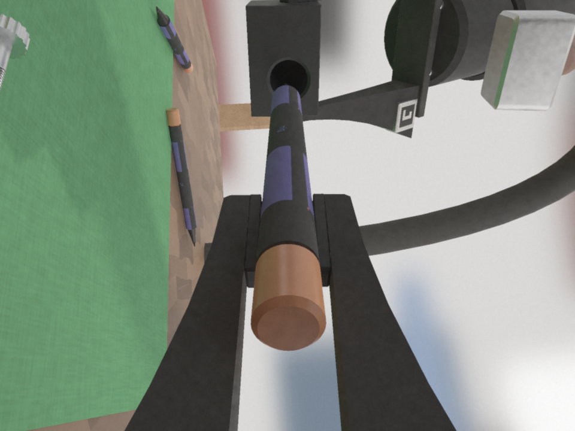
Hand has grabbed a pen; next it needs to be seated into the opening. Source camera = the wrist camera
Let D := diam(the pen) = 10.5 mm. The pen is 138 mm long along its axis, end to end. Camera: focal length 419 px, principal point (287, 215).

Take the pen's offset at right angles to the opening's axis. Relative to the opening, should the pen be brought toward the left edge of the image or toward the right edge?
It should be brought toward the right edge.
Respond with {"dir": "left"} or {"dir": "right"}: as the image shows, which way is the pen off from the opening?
{"dir": "left"}
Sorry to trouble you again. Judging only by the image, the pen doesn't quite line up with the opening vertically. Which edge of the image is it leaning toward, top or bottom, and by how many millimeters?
Bottom, 1.5 mm
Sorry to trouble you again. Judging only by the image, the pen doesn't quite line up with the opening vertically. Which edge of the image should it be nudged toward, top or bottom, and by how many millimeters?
Top, 1.5 mm
